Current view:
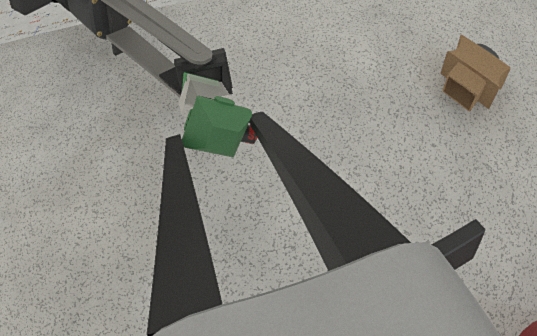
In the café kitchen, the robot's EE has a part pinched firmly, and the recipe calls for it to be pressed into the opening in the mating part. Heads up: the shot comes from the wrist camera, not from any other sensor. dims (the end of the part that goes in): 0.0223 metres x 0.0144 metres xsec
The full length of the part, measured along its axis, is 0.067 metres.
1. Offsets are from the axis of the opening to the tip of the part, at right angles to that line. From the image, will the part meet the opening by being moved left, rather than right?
No

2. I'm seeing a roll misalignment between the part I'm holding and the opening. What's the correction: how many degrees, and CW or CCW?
31° CCW

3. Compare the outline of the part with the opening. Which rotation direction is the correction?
Counterclockwise

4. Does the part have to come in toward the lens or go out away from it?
out

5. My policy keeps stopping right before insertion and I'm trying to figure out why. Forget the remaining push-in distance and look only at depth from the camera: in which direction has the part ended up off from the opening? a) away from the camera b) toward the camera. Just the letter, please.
b

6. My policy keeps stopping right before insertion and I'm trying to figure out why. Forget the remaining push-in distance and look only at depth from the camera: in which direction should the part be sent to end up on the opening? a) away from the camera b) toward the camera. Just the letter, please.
a

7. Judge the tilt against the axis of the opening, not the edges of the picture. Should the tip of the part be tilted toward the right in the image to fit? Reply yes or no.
yes
